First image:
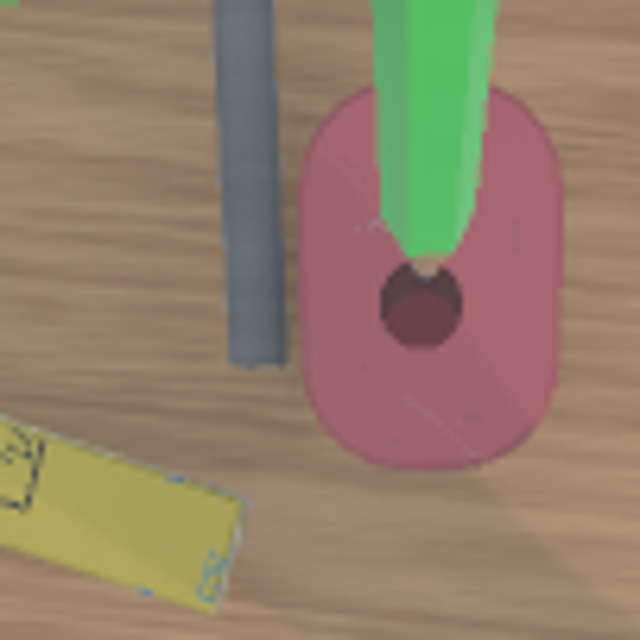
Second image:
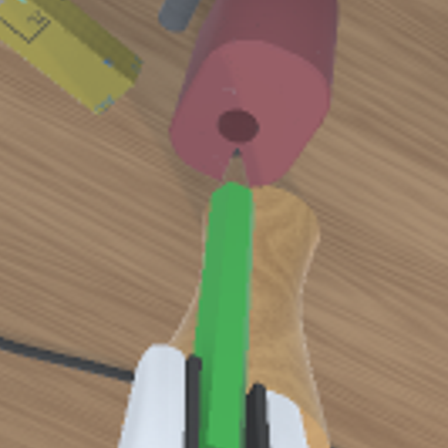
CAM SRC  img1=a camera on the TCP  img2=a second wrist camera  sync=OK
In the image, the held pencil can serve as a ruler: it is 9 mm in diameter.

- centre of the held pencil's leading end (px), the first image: (425, 278)
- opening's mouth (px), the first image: (420, 304)
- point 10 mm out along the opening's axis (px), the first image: (420, 295)
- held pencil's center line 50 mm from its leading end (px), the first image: (432, 79)
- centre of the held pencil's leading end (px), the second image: (237, 149)
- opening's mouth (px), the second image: (237, 126)
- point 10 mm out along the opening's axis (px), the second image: (231, 154)
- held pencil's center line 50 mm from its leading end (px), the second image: (225, 297)
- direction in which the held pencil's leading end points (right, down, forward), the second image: [0.06, -0.48, 0.88]
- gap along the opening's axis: 9.7 mm
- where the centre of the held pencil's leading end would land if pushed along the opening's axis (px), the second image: (242, 122)
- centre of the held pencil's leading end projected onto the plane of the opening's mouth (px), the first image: (425, 288)

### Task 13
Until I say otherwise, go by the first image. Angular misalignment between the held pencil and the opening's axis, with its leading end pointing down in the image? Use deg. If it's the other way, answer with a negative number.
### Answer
+11.0

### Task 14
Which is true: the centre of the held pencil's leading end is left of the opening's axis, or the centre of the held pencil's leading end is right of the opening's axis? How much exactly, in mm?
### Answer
right, 0.5 mm

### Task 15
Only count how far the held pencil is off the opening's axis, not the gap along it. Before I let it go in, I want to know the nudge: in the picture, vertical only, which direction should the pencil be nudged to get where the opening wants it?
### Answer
Down

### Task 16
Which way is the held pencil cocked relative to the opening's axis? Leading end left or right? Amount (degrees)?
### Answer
left, 0.5°
